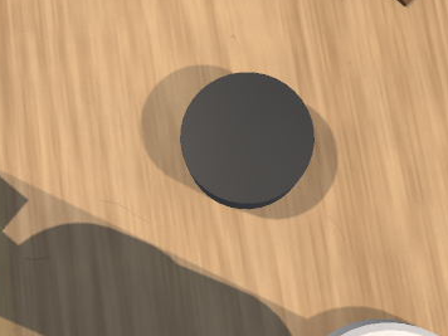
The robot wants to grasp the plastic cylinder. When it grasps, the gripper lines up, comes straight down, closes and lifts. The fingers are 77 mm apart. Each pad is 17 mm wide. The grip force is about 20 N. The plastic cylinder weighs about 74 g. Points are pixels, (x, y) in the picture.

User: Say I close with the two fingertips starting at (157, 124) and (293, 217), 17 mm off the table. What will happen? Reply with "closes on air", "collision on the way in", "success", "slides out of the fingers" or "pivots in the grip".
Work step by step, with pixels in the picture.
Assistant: Way in: clear.
The fingers overlap it by 11 mm from their tips.
Width at the pads: 57 mm
Once gripped, the pads press on it about 15° from head-on.
Weight: about 74 g
Center of mass: (246, 142), 17 mm horizontally from the middle of where it's gripped
The pads can hold that.
Answer: success
